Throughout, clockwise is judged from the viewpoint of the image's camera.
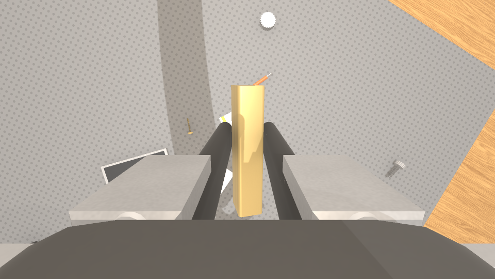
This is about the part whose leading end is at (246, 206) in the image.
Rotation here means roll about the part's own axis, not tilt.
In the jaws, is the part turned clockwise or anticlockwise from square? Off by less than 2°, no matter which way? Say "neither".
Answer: anticlockwise
